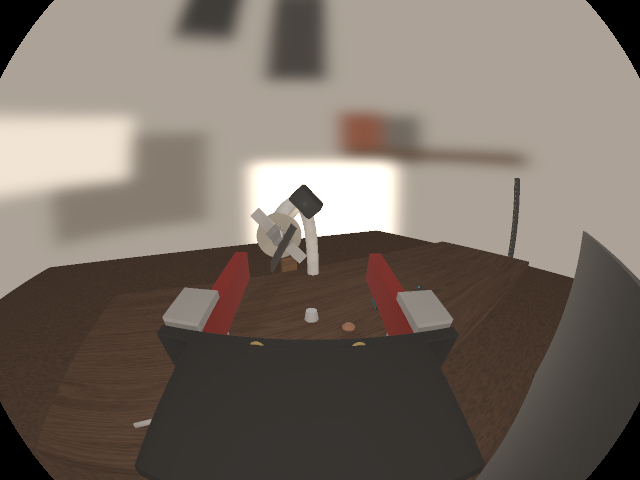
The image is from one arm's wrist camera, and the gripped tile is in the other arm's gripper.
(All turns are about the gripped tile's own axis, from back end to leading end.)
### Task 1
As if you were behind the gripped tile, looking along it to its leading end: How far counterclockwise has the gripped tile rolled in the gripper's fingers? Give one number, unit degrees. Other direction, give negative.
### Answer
-17

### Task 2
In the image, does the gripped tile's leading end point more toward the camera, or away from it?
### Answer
Toward

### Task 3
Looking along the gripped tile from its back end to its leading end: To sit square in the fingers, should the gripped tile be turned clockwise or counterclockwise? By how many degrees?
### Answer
Counterclockwise, 17°
